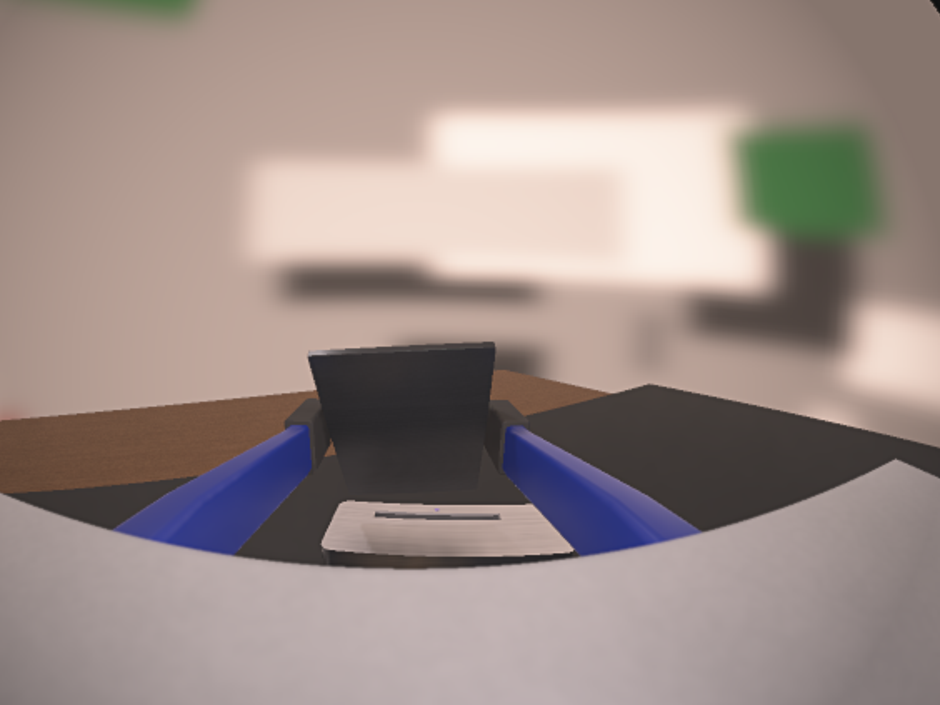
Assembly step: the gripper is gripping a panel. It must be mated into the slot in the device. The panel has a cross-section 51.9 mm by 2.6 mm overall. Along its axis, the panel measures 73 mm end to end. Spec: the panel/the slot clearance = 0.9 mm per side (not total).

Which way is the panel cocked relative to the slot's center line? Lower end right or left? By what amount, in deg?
right, 2 degrees
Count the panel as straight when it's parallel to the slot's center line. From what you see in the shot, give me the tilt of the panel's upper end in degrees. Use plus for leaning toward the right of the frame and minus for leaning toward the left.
-2°
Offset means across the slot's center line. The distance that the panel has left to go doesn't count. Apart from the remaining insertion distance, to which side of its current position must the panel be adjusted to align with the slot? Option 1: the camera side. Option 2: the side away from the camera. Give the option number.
2
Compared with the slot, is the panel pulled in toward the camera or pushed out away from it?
Pulled in
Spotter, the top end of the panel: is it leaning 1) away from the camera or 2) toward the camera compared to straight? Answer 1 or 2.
2
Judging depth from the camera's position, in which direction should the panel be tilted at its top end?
Away from the camera's position
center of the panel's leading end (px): [412, 490]
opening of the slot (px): [436, 516]
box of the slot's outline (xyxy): [373, 511, 499, 519]
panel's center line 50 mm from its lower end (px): [405, 406]
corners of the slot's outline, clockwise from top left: [374, 511], [498, 513], [499, 519], [373, 516]
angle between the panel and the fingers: 59 degrees
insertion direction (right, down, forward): [-0.01, 0.99, 0.17]
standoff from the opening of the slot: 1.41 cm
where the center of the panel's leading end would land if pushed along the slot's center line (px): [412, 519]
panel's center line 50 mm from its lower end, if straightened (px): [413, 369]
